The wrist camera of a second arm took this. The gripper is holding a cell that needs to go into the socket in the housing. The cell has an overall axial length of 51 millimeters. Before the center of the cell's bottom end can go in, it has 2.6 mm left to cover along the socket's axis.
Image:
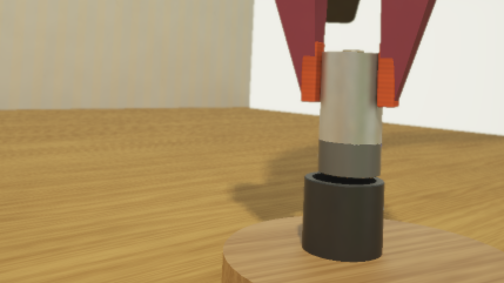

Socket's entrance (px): (344, 178)
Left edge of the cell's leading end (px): (317, 170)
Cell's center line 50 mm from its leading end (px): (353, 52)
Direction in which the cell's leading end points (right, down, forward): [-0.05, 1.00, -0.06]
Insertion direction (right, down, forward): [-0.05, 1.00, -0.06]
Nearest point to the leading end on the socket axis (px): (344, 171)
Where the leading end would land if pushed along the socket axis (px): (348, 179)
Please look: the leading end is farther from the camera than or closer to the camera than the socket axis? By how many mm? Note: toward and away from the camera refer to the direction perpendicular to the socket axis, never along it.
Can't tell exactly from this view: somewhere between 4 mm closer and 8 mm farther. I'd look again from closer, or from another side.
